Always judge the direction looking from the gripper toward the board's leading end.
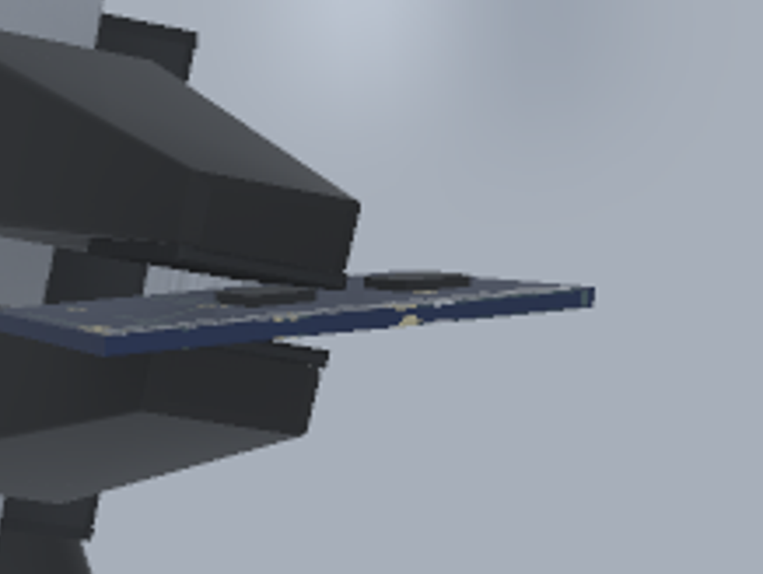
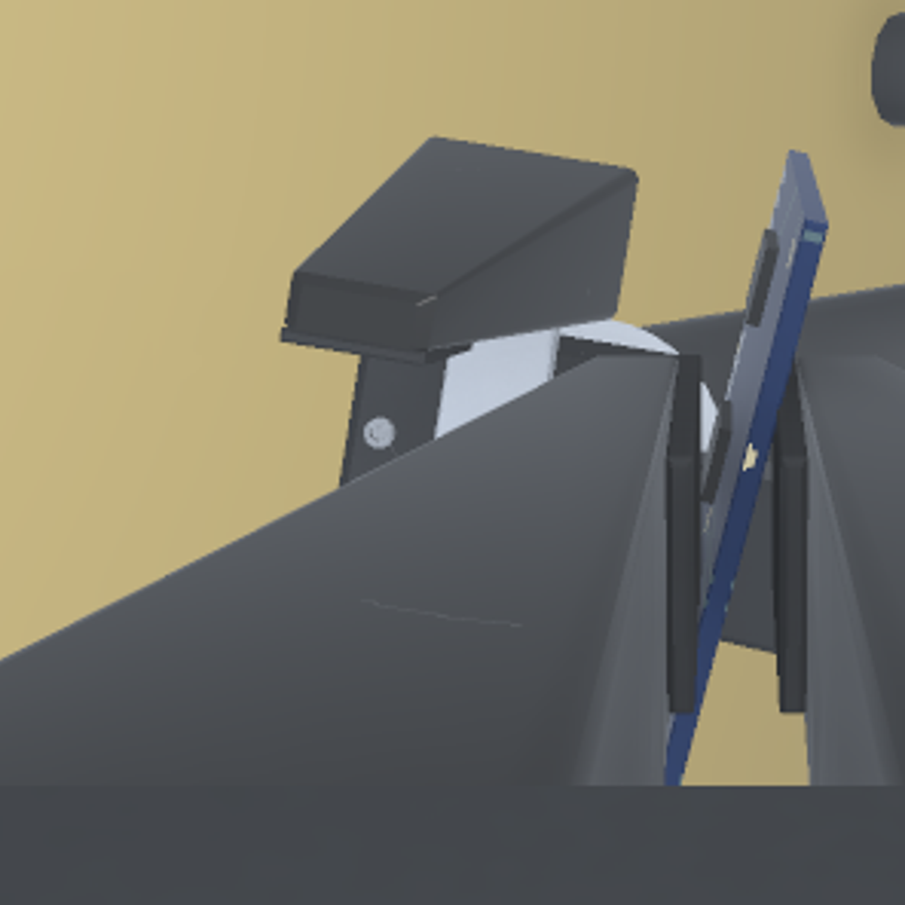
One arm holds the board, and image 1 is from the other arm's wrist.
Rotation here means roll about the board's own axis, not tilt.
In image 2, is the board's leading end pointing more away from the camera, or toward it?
Away
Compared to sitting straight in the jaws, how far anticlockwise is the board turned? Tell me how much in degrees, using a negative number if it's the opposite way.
-14.0
